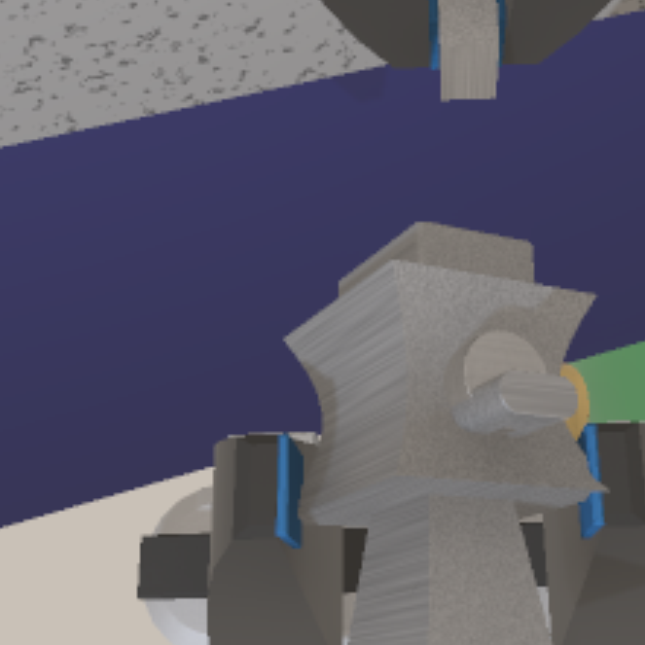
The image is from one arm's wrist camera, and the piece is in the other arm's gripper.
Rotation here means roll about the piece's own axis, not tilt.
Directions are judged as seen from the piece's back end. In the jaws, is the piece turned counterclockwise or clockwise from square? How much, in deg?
30° clockwise
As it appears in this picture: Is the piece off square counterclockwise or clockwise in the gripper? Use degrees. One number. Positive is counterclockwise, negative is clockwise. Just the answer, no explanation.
-30
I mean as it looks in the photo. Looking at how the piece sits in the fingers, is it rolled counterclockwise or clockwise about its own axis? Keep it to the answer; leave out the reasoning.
Clockwise
